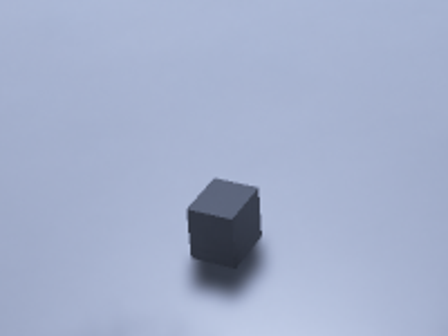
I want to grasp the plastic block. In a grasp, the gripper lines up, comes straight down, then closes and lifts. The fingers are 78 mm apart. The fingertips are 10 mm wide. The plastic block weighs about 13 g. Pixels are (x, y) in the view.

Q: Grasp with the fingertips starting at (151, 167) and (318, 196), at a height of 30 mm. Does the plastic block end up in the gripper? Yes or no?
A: No
